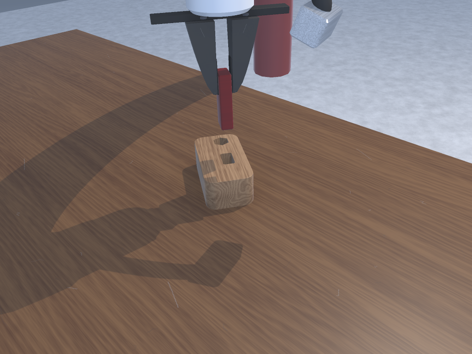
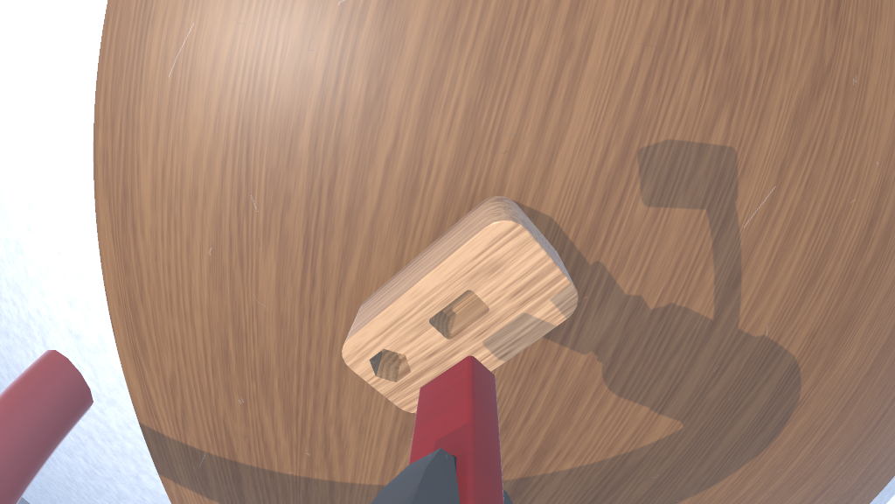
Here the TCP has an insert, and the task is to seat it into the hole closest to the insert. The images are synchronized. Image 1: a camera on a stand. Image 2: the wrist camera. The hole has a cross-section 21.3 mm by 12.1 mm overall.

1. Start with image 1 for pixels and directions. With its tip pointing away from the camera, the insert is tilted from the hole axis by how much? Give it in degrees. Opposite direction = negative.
0
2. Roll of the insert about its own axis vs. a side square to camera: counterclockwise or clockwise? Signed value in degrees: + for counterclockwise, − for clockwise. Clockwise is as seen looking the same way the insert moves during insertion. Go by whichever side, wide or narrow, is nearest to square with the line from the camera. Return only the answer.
9
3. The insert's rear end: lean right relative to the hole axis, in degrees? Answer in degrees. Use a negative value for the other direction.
0
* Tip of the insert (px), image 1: (225, 125)
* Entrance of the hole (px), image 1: (227, 158)
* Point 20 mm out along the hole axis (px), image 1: (226, 141)
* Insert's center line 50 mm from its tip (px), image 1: (223, 76)
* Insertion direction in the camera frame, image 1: [0.03, 0.83, 0.56]
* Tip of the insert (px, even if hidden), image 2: (457, 382)
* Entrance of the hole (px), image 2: (458, 315)
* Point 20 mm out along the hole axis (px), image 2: (457, 346)
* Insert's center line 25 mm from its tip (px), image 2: (454, 446)
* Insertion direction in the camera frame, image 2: [0.02, -0.39, 0.92]
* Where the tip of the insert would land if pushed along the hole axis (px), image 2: (459, 315)
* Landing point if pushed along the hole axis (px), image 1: (227, 158)
